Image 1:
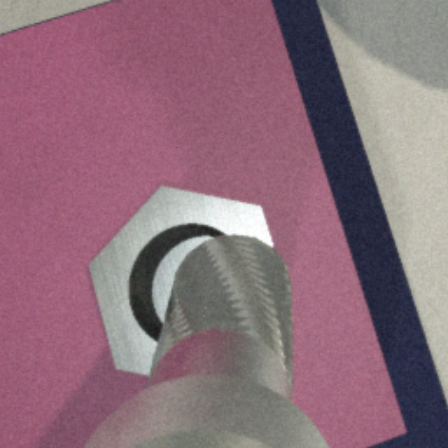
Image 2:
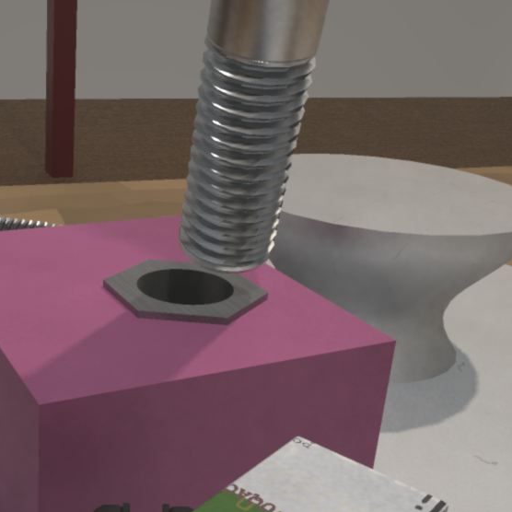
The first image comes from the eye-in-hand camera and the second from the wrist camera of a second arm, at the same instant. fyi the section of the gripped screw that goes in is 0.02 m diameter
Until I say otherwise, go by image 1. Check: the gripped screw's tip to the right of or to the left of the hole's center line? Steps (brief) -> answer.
Leading end at (232, 291), hole at (189, 285)
Gap along the axis ≈ 9.4 mm
Pushed straight in, it lands at (233, 291)
Its miss has a component of 44.1 px to the right
Scale that way ≈ 5.93 px/mm
Offset = 44.1 / 5.93 = 7.4 mm
Final answer: right
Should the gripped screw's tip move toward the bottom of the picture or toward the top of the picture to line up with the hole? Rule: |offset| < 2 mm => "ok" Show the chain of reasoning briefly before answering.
Leading end at (232, 291), hole at (189, 285)
Gap along the axis ≈ 9.4 mm
Pushed straight in, it lands at (233, 291)
Its miss has a component of 5.5 px toward the bottom of the picture
Scale that way ≈ 6.16 px/mm
Offset = 5.5 / 6.16 = 0.9 mm
Final answer: ok
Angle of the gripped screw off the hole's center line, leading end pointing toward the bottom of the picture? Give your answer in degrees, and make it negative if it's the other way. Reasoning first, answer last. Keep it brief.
Leading end at (232, 291)
50 mm back along its center line: (216, 416)
If it were straight, that would be at (222, 288)
The difference has a component of 128.5 px toward the bottom of the picture
At about 8.08 px/mm, that's 128.5 / 8.08 = 15.9 mm
Its rear end leans asin(15.9 / 50) = 19° that way, so its leading end points toward the top of the picture
Final answer: -19
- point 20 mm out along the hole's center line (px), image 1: (183, 284)
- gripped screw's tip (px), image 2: (224, 246)
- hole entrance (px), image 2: (185, 286)
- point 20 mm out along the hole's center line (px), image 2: (192, 194)
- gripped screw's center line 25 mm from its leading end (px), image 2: (243, 140)
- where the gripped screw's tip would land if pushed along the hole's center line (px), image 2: (220, 287)
